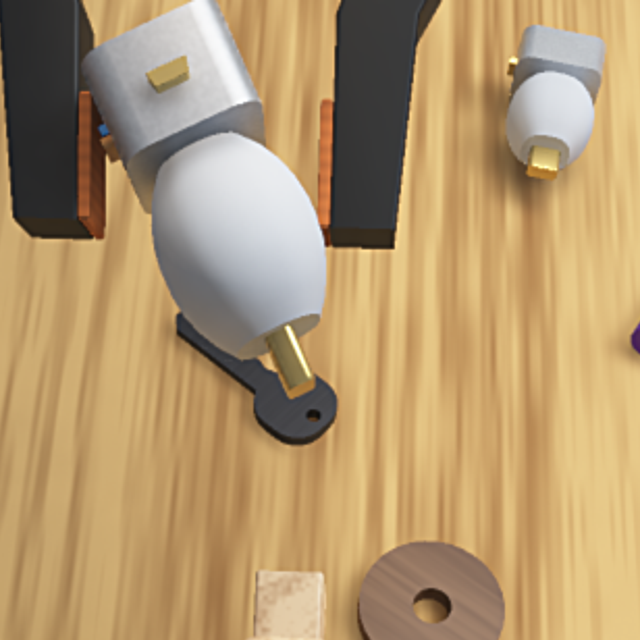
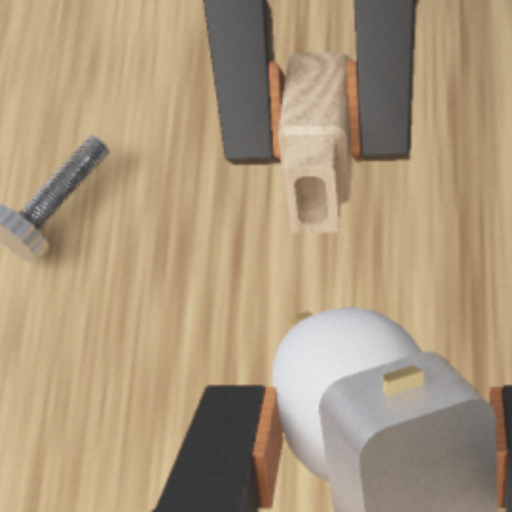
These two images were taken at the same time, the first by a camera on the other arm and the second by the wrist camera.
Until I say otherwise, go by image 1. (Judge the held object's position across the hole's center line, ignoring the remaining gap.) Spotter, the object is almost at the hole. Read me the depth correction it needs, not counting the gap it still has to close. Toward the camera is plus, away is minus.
+4 mm
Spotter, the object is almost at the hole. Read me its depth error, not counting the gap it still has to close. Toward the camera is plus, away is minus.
-4 mm
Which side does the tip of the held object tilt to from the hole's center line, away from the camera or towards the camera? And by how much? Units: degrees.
Away, 13°
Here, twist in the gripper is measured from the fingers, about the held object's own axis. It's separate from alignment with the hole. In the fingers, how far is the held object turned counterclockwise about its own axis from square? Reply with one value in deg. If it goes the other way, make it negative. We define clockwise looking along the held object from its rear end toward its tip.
4
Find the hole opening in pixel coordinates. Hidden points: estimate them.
(292, 584)
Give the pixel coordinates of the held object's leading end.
(302, 389)
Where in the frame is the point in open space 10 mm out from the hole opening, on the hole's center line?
(295, 508)
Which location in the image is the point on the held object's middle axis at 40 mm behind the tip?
(171, 97)
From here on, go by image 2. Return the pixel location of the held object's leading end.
(303, 336)
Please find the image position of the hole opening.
(311, 201)
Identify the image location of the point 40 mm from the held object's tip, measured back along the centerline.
(418, 476)
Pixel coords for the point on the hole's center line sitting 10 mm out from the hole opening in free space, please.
(307, 241)
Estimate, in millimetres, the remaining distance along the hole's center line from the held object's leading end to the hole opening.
28 mm
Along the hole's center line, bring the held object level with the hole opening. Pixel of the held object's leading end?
(314, 220)
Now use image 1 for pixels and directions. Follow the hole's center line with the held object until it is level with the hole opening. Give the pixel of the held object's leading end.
(293, 591)
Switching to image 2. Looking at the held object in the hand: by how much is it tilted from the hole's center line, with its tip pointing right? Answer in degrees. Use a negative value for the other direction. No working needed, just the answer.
-24
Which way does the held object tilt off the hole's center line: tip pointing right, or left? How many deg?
Left, 24°
